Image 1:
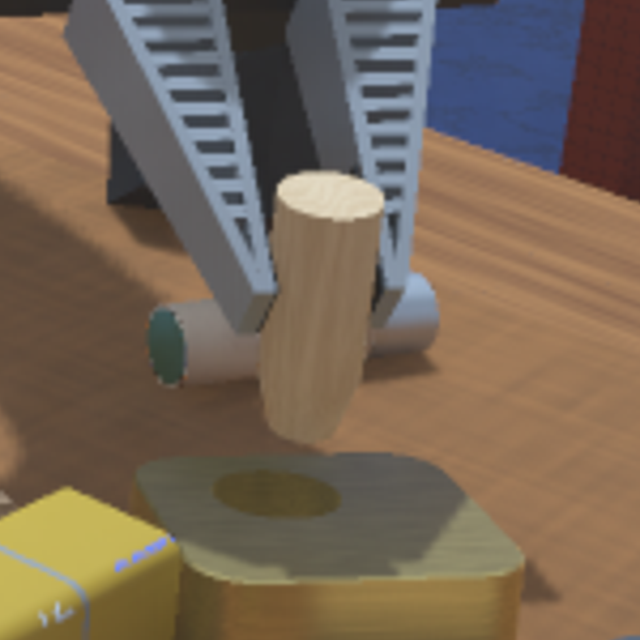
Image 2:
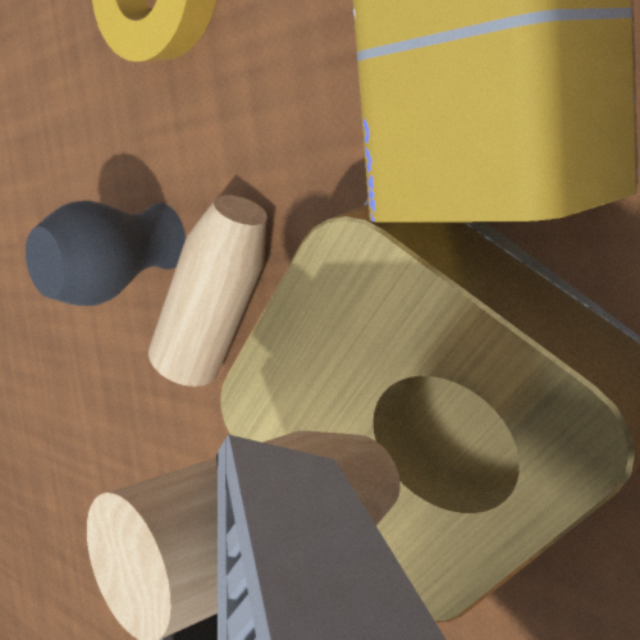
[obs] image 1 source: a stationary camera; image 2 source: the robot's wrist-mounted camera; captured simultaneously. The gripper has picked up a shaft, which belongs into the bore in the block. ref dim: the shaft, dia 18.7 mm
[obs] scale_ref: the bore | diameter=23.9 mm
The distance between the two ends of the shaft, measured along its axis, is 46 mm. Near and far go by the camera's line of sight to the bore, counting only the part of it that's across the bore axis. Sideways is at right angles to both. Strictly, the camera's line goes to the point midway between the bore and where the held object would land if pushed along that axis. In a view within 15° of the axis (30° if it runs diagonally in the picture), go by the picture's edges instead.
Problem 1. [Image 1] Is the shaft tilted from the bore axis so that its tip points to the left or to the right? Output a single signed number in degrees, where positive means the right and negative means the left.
-2
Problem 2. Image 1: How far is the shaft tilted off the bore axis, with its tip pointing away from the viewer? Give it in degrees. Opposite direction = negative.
10
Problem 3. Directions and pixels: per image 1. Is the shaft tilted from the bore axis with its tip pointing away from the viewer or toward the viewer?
away
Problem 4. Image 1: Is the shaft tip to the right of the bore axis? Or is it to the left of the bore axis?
right
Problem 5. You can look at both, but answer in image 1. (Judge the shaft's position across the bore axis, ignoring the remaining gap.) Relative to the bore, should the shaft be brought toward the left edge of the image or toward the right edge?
It should be brought toward the left edge.
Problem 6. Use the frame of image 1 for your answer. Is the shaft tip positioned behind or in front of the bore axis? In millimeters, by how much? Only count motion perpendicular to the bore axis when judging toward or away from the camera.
2.8 mm in front
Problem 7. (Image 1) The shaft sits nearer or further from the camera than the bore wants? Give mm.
Nearer, 2.8 mm.
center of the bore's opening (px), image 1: x=276, y=494
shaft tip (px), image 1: x=302, y=425
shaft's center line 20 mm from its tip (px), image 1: x=314, y=328
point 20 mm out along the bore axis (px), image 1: x=284, y=391
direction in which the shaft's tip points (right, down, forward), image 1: [-0.05, 0.91, 0.42]
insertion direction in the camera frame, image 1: [-0.04, 0.97, 0.25]
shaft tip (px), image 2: x=366, y=472
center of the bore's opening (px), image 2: x=440, y=444
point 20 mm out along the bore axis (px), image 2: x=376, y=497
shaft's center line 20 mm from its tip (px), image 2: x=274, y=508
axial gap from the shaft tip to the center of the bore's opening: 14.7 mm
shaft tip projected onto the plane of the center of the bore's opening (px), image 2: x=413, y=436
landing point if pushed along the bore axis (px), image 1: x=296, y=501
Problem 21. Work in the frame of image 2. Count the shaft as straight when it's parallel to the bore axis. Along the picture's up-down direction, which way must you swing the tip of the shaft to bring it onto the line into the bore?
Upward
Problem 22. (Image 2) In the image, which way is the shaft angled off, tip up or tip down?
Tip down
